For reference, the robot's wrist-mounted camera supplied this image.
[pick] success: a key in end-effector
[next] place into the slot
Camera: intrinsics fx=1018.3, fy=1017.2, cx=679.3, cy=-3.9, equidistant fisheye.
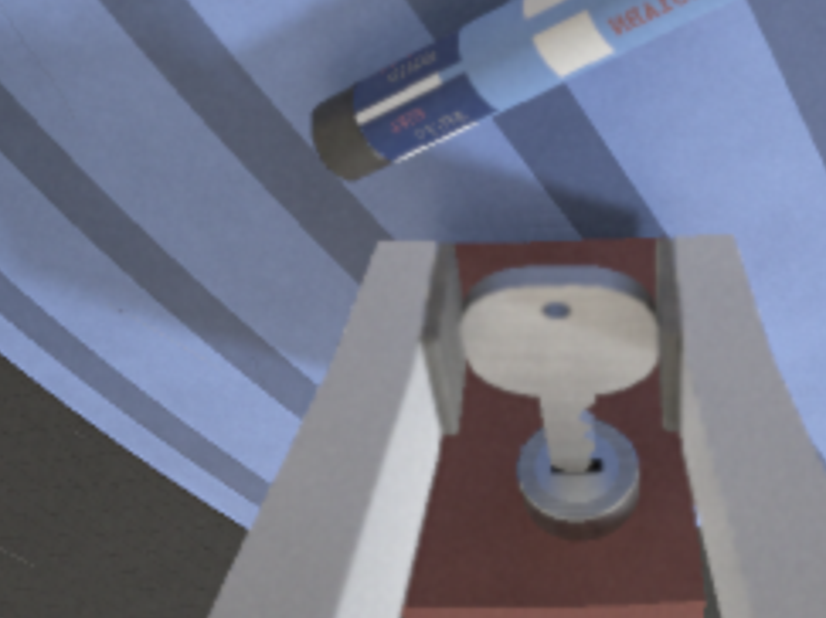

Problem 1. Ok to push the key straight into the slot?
Yes. It's lined up and straight, so guide it straight in.
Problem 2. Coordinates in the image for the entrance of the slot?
[576, 466]
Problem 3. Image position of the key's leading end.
[576, 466]
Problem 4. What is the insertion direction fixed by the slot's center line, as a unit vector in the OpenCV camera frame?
[-0.01, 0.81, 0.59]
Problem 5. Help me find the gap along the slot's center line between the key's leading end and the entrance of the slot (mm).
0 mm
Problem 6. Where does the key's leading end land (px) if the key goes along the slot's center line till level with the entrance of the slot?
[576, 467]
